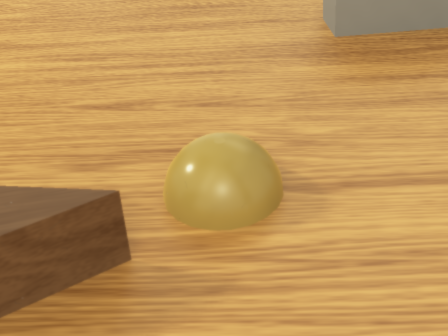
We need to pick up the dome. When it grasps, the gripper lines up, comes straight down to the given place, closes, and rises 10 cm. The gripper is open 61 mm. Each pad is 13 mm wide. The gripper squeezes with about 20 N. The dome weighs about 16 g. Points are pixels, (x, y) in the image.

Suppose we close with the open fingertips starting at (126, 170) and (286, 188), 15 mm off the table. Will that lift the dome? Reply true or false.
false
